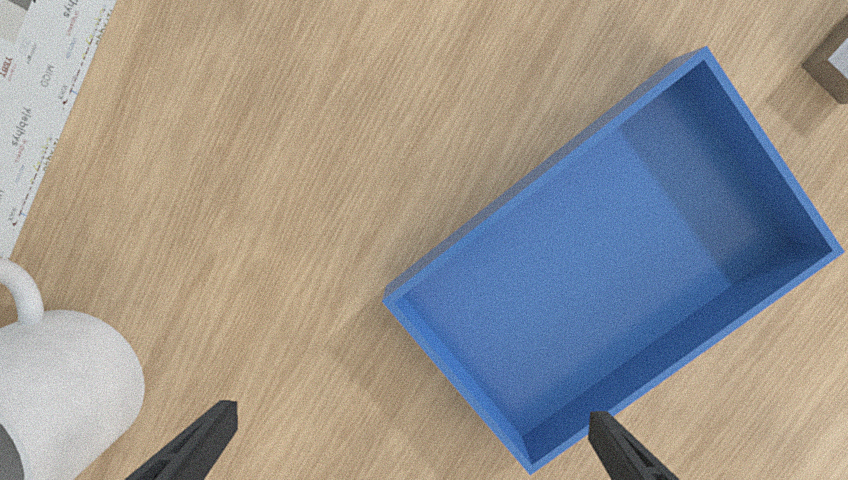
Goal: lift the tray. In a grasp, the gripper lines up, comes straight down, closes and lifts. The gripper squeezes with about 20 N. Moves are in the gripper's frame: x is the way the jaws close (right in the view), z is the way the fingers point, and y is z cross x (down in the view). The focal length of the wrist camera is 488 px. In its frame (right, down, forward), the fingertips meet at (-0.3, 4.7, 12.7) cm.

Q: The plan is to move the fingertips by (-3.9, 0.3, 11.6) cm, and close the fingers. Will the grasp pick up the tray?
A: Yes.
